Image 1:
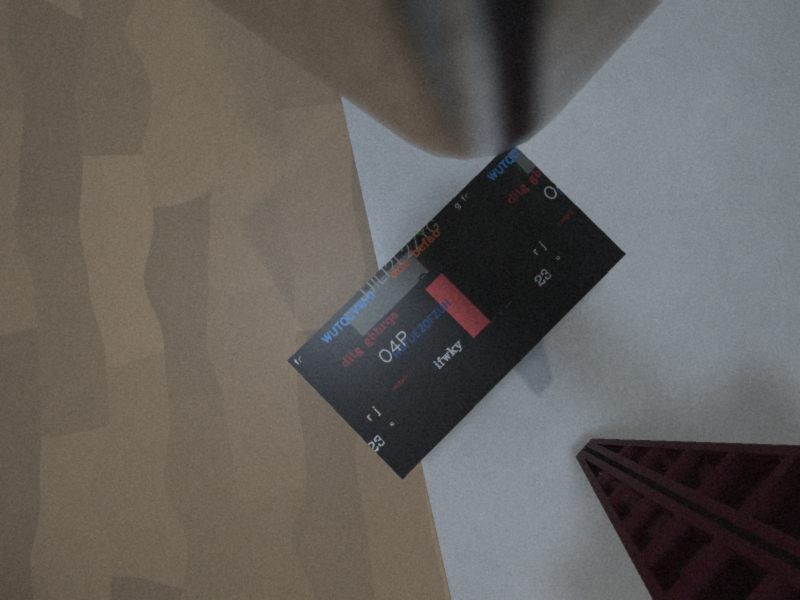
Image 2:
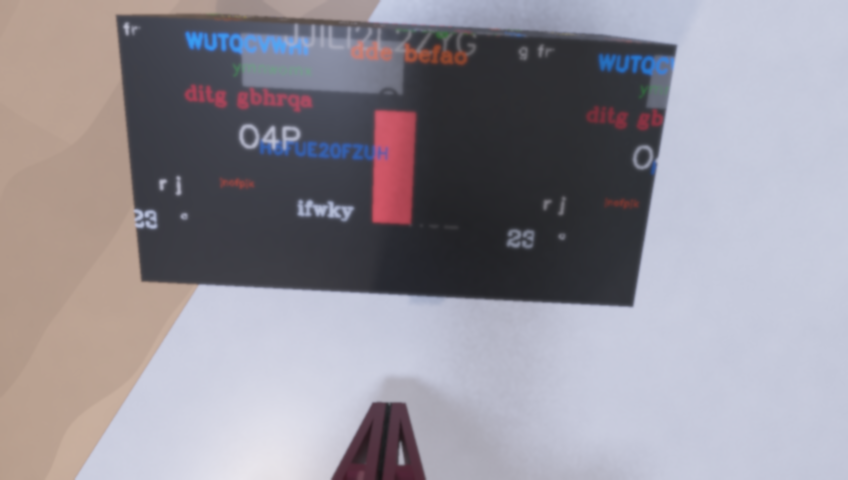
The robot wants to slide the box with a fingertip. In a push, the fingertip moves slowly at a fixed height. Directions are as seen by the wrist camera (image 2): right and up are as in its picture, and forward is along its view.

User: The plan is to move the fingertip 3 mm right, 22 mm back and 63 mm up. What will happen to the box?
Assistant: It slides along with almost no turn.
